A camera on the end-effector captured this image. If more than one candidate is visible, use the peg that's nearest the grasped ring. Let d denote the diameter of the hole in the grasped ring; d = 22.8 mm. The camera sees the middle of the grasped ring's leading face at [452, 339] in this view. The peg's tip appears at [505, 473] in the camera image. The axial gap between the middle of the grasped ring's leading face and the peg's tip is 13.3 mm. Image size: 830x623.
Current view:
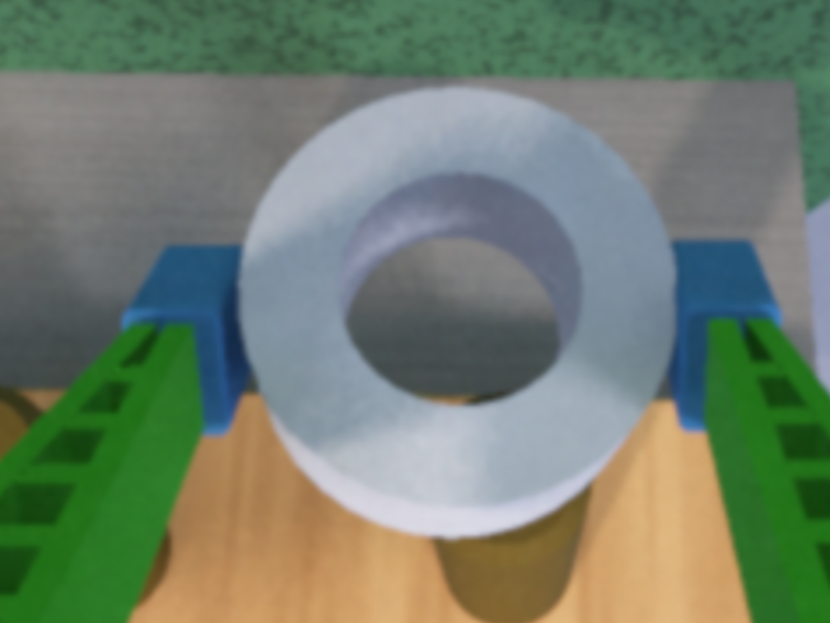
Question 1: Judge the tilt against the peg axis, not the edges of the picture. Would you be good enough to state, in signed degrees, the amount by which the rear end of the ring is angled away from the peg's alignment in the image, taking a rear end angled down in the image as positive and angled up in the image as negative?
+2°
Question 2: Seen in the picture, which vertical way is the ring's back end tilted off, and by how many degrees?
Down, 2°
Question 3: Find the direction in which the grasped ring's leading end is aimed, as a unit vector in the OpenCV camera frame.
[-0.07, 0.37, 0.93]
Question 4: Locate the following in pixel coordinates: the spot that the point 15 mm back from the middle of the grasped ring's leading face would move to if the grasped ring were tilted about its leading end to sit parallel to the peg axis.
[445, 290]
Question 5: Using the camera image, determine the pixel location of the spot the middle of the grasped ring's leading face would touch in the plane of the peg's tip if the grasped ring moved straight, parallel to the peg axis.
[457, 375]
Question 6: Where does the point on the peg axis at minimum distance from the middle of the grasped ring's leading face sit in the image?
[504, 444]
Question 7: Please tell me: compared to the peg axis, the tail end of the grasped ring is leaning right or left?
right
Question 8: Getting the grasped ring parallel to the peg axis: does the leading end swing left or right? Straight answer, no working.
right
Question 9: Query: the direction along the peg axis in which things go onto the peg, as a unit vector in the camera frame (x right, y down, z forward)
[0.01, 0.41, 0.91]
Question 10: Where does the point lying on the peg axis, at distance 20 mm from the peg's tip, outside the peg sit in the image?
[503, 427]
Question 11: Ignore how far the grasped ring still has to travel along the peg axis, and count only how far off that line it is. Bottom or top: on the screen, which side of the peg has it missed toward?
top
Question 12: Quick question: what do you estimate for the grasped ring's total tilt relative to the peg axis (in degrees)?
5 degrees
